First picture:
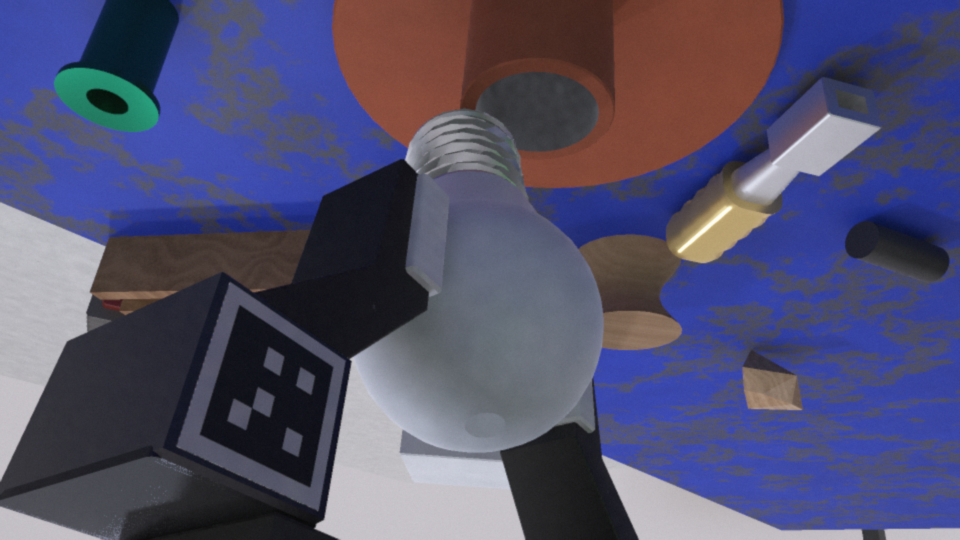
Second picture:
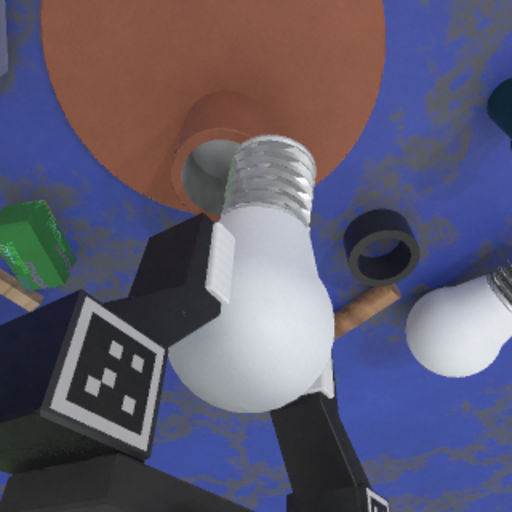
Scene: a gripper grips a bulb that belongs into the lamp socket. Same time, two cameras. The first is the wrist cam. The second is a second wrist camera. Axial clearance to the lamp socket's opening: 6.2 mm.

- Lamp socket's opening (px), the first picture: (536, 114)
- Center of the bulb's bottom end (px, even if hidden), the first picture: (462, 157)
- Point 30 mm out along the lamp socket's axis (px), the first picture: (531, 232)
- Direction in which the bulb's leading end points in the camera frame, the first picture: [-0.06, -0.65, 0.76]
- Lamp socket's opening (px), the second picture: (223, 179)
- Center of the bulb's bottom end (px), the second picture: (274, 163)
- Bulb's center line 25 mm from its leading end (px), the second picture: (263, 232)
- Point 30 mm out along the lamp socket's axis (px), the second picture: (217, 231)
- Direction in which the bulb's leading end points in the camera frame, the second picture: [0.14, -0.88, 0.45]
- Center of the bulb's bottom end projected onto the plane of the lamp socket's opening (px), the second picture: (273, 154)
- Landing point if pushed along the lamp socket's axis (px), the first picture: (464, 135)

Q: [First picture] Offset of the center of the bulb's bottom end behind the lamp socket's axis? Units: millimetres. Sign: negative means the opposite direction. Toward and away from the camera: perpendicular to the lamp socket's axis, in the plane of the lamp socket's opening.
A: 9.1

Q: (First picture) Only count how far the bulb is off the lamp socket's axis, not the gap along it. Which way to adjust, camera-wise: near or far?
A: Near.

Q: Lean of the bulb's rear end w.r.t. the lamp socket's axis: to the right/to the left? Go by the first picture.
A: Right

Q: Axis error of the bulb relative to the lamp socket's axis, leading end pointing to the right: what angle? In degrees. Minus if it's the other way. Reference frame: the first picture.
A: -7

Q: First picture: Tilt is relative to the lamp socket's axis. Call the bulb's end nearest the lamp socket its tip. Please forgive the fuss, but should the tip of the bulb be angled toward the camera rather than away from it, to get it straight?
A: Yes

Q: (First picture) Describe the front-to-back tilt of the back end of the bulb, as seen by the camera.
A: Leaning toward the camera

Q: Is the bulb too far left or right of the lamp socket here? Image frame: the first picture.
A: left

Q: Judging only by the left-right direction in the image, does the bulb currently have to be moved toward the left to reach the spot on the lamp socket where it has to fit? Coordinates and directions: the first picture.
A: No

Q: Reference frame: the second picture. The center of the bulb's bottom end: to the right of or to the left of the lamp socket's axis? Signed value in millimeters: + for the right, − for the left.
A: 15.8
